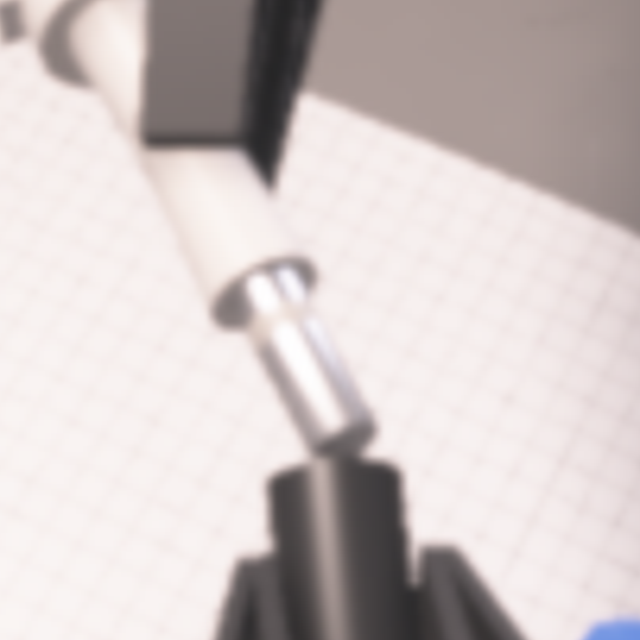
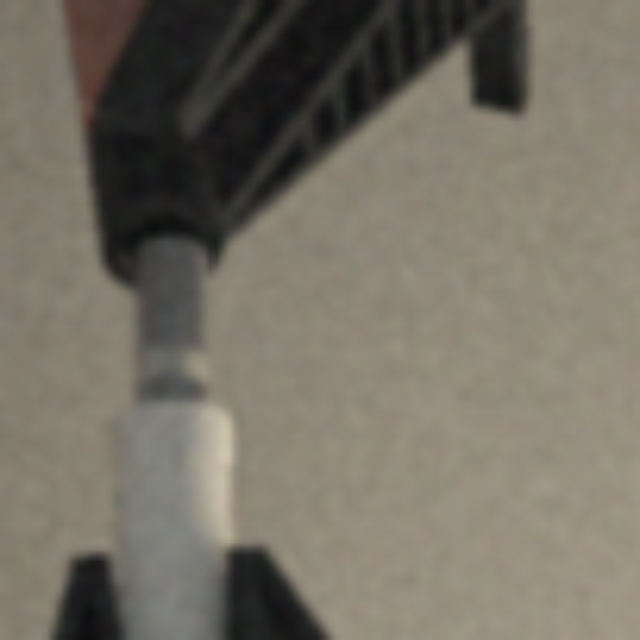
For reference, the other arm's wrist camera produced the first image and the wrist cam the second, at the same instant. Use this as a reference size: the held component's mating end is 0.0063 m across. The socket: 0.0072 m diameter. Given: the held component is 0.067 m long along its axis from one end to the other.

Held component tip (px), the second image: [170, 255]
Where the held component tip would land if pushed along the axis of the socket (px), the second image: [166, 235]
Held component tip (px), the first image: [346, 444]

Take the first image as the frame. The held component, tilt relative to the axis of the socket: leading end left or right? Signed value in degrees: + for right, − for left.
20
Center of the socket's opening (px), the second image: [162, 247]

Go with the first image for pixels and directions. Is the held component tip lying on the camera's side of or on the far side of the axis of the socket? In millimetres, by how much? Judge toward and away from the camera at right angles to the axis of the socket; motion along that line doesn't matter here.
0.4 mm to the camera's side
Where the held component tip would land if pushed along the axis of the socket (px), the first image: [349, 476]
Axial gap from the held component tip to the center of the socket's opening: 2.8 mm
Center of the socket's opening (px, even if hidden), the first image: [333, 479]
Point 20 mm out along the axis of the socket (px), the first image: [312, 263]
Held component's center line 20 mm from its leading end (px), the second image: [171, 462]

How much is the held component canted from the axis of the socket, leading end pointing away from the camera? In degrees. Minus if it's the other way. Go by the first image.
-8

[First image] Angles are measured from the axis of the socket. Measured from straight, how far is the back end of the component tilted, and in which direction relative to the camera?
8°, away from the camera
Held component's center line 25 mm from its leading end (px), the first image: [227, 227]
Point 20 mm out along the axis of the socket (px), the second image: [191, 400]

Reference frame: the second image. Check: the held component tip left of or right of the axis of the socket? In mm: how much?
0.5 mm right
